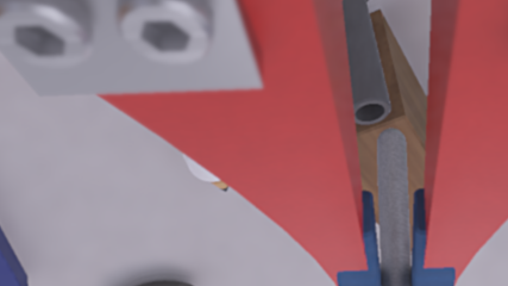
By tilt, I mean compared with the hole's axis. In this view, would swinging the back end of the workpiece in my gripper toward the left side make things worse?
Yes
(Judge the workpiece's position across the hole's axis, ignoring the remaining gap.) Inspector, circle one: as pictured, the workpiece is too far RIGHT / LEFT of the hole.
Right
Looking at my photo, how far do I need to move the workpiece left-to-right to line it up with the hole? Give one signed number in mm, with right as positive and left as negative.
-3.7 mm
